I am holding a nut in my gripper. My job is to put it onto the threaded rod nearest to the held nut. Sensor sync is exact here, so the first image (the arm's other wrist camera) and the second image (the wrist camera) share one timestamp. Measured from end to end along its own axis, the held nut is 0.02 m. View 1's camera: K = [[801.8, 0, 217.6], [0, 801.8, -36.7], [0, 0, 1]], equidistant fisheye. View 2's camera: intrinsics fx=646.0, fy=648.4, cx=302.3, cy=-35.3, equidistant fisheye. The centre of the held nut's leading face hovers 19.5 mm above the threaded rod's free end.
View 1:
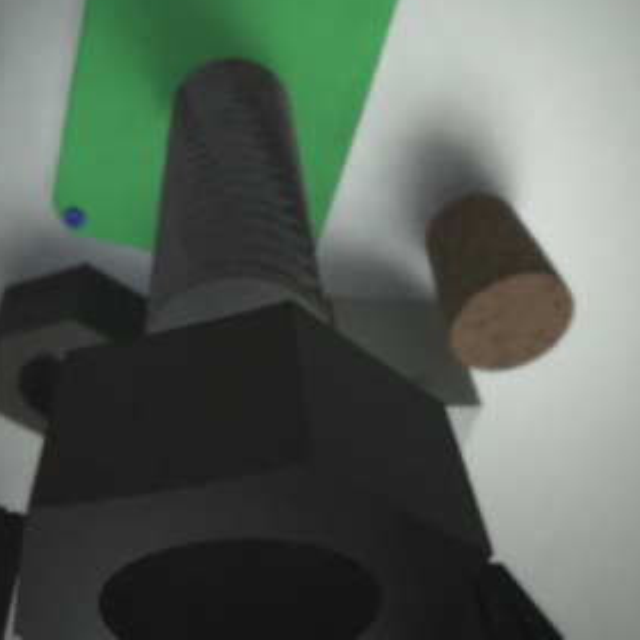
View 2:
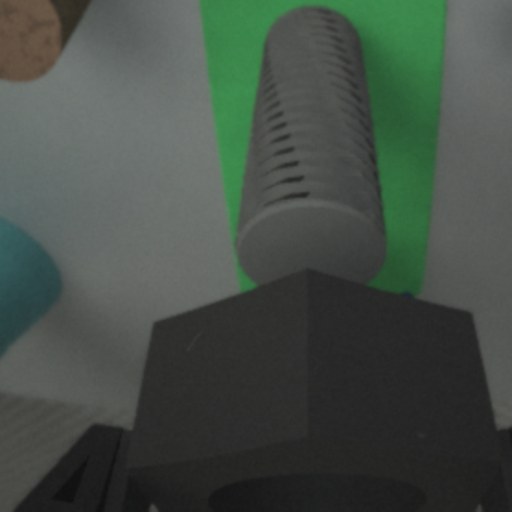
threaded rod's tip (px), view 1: [237, 343]
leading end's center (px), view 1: [236, 455]
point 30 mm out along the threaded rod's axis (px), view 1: [241, 541]
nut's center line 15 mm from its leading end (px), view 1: [239, 567]
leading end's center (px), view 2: [315, 366]
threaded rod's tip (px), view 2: [311, 257]
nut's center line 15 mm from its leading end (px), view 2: [316, 468]
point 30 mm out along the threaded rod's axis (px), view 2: [309, 430]
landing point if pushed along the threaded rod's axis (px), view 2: [315, 262]
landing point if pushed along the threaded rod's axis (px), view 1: [234, 336]

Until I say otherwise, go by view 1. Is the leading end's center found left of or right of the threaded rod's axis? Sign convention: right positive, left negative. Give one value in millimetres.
-0.3

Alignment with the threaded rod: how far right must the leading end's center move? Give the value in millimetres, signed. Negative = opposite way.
0.3

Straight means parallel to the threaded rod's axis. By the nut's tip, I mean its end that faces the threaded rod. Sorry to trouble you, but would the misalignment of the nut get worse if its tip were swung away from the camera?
Yes

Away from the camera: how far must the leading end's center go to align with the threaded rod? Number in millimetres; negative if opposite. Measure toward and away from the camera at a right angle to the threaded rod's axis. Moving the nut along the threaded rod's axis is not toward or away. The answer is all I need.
1.3

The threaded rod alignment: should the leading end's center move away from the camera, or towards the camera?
away
